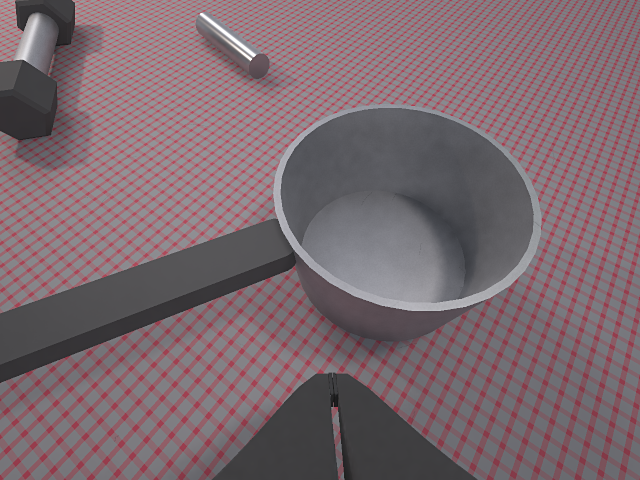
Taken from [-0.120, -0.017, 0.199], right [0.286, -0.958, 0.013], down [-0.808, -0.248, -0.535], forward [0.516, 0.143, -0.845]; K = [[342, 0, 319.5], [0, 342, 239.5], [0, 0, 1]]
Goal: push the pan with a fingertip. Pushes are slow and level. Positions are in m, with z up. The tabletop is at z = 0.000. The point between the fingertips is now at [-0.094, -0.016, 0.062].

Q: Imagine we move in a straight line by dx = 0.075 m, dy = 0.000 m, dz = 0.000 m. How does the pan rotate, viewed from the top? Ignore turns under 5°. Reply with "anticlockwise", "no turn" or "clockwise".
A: no turn

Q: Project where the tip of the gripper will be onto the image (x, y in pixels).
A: [373, 223]
